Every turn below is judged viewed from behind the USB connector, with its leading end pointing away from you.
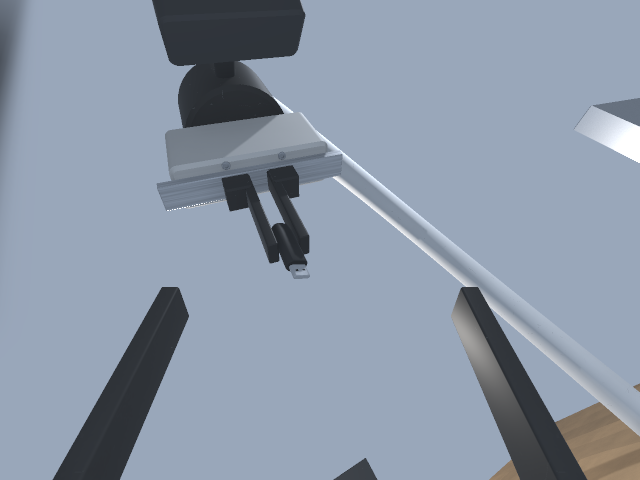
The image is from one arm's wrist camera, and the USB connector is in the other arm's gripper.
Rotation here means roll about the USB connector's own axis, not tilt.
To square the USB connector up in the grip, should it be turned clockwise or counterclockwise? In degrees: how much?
20° clockwise
